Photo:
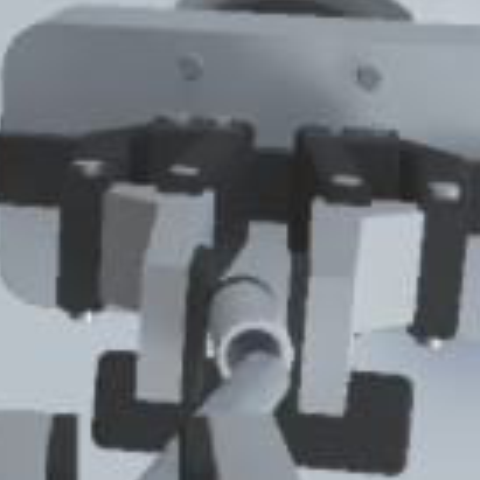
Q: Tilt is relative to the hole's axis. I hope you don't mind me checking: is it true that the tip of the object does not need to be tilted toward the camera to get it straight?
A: No
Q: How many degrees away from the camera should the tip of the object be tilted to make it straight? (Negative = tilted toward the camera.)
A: -6°
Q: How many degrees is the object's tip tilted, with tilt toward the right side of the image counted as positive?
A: 15°
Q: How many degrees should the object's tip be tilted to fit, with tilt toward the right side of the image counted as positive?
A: -15°
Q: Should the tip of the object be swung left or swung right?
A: It should be swung left.
